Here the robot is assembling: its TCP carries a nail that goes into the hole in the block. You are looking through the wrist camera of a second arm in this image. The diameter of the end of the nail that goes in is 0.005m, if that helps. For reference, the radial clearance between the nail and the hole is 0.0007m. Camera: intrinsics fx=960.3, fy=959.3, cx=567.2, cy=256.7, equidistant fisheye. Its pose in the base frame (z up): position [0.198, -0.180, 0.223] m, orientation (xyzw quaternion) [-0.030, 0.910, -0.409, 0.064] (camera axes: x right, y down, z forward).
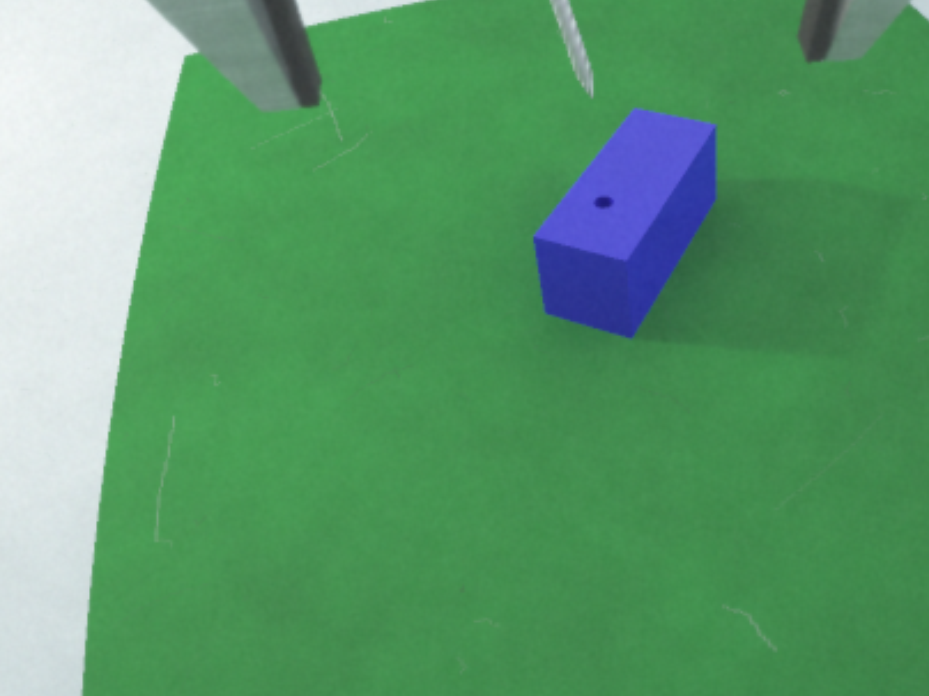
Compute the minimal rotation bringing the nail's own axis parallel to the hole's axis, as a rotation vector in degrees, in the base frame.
[-14, -15, 0]
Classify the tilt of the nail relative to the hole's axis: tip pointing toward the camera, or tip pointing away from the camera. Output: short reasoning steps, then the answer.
If it were straight, the nail would be seen about 58° from end-on
It's seen about 75° from end-on
Its back end leans 75 - 58 = 17° away from the camera, so its tip points toward the camera
Answer: toward
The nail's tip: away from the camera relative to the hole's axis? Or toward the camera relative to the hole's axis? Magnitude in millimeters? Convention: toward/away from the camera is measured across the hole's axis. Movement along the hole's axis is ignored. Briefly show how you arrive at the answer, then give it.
Tip at [592, 97], hole at [603, 202]
Gap along the axis ≈ 40.3 mm
Pushed straight in, it lands at [602, 204]
Its miss has a component of 2.4 px toward the camera
Scale that way ≈ 1.92 px/mm
Offset = 2.4 / 1.92 = 1.2 mm
Answer: 1.2 mm toward
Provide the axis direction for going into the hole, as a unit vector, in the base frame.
[0.00, 0.00, -1.00]
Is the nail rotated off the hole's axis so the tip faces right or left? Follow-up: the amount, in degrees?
13° right
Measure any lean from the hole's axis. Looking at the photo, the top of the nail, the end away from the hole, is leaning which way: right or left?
left
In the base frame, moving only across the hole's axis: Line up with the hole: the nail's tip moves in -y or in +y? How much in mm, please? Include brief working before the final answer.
Move right ≈ 0.6 mm, along [-0.99, -0.13, 0.00]
Move away from the camera ≈ 1.2 mm, along [0.13, -0.99, 0.00]
y: 0.6 × -0.13 + 1.2 × -0.99 = -1.3 mm
Answer: 1.3 mm -y
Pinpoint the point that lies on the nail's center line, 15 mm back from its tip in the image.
[576, 50]
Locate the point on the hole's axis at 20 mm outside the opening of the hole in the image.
[599, 151]
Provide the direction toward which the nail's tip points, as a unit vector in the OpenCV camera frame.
[0.31, 0.86, 0.40]
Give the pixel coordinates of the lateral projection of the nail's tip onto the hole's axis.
[594, 95]
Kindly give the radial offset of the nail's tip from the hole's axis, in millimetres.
1.4
